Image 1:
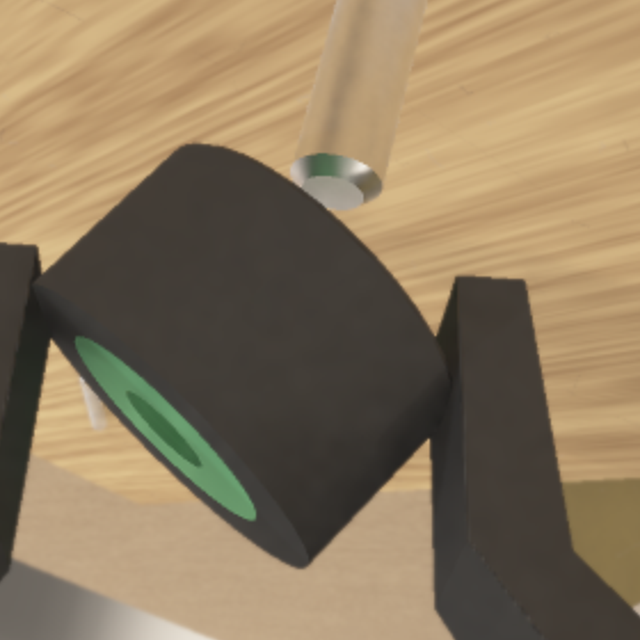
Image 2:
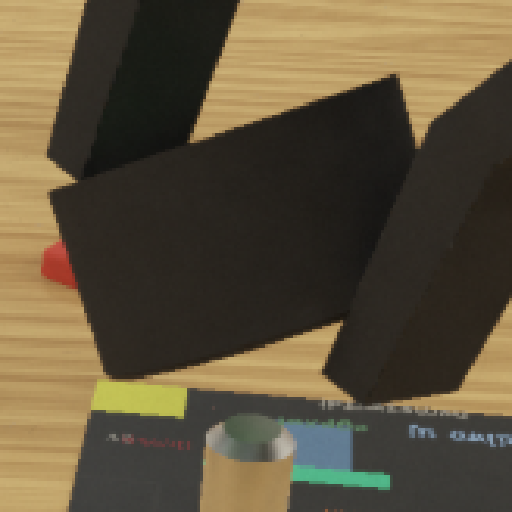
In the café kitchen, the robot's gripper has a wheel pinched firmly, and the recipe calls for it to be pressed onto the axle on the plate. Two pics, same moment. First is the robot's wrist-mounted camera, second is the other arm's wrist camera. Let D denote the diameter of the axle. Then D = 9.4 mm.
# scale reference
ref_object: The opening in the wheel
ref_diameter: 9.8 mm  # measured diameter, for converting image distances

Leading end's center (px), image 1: [309, 285]
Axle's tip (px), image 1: [332, 193]
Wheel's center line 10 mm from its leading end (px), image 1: [236, 357]
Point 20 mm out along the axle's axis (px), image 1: [286, 374]
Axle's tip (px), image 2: [252, 428]
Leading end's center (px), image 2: [275, 325]
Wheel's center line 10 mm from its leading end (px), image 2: [247, 228]
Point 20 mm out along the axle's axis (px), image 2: [272, 247]
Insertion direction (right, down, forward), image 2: [-0.03, 0.80, 0.60]
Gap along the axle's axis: 11 mm
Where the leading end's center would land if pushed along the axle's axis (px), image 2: [264, 423]
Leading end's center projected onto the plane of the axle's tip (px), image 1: [334, 184]
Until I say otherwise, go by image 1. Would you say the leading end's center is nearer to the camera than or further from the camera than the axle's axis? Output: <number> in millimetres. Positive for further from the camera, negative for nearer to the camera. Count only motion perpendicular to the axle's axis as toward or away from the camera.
-2
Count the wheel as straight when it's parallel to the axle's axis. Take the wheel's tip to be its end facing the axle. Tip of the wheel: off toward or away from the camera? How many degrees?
Toward, 4°
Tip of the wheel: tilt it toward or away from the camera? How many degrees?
Away, 4°
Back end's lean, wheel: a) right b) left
b
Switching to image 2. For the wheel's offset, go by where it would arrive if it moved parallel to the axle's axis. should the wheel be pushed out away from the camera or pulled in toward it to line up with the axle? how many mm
pulled in toward the camera, 1 mm
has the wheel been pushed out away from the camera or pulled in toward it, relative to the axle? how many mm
pushed out away from the camera, 1 mm
